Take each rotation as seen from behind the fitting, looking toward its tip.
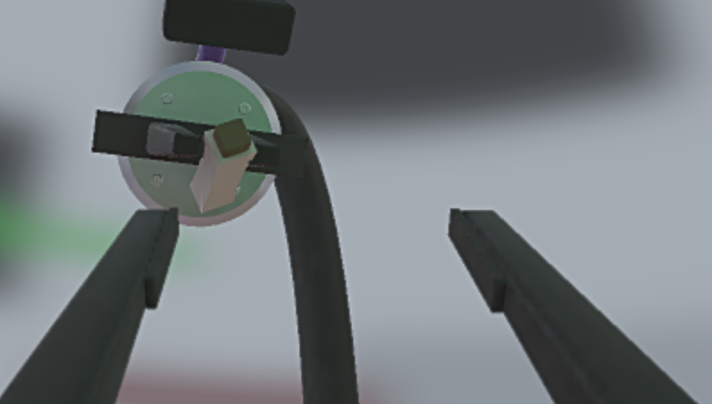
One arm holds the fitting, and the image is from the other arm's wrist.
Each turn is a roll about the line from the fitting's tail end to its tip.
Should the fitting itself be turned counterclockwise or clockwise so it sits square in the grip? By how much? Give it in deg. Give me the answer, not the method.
Counterclockwise, 27.2 degrees
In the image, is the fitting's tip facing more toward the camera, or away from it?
Toward
